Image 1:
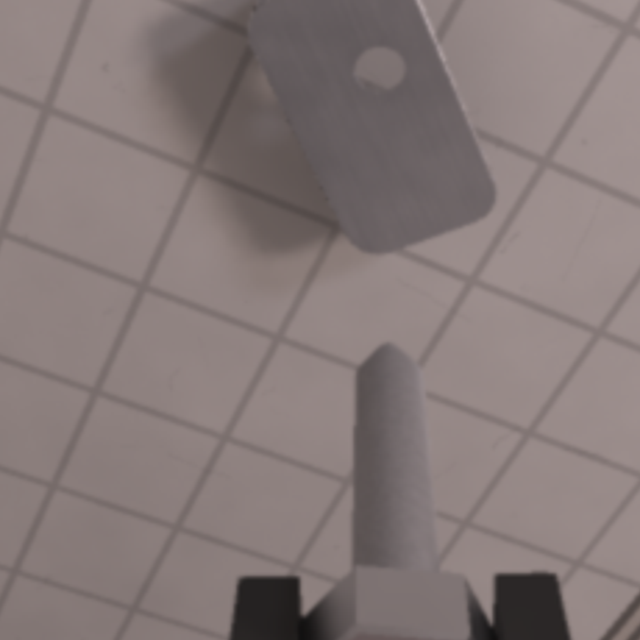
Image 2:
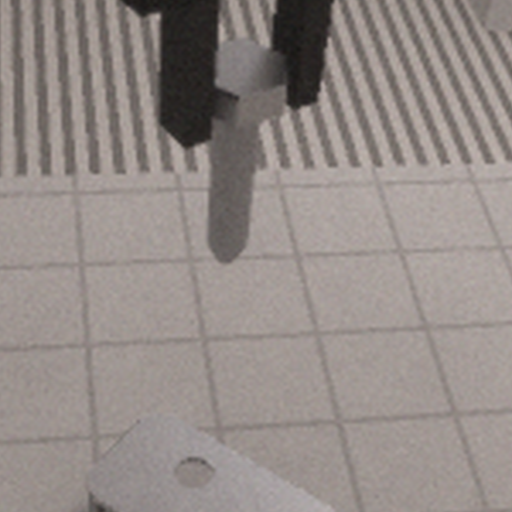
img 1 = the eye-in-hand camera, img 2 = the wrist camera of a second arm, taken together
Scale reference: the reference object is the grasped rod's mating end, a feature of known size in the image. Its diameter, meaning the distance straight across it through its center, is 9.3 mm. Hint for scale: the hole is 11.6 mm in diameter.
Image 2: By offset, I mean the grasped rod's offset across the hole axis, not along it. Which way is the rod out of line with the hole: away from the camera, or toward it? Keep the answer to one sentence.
It is out of line toward the camera.
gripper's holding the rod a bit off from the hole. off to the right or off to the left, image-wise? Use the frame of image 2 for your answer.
to the right
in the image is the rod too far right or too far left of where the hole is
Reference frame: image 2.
too far right
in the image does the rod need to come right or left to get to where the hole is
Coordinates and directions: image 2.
left
